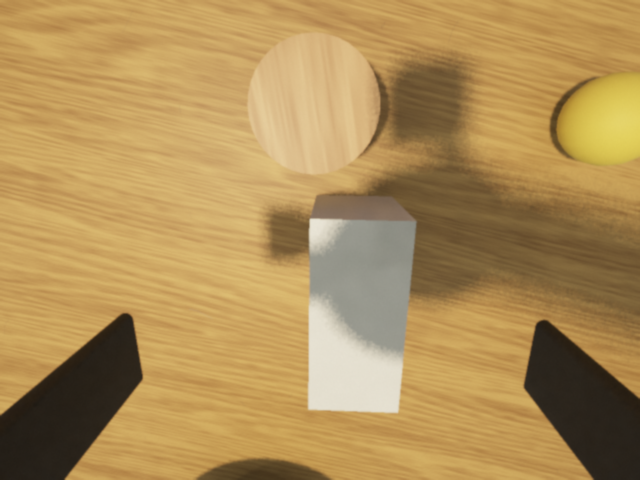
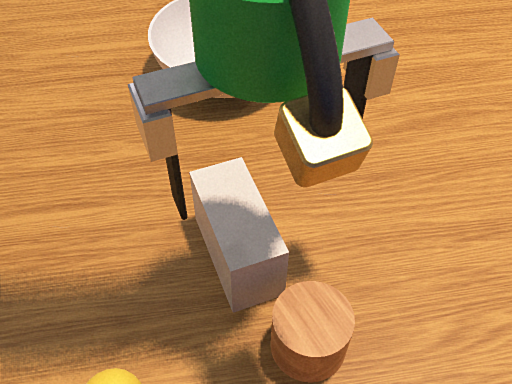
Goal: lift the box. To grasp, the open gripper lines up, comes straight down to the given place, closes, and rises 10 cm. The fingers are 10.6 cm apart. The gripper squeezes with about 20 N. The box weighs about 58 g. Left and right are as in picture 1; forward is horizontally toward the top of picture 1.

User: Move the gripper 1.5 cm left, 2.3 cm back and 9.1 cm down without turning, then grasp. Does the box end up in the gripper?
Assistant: Yes

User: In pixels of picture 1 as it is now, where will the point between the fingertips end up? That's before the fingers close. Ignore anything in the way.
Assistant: (303, 287)

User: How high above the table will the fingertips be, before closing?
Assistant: 2.0 cm

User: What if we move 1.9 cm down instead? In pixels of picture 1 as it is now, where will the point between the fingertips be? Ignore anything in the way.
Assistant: (330, 316)

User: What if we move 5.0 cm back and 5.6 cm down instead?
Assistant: (329, 372)
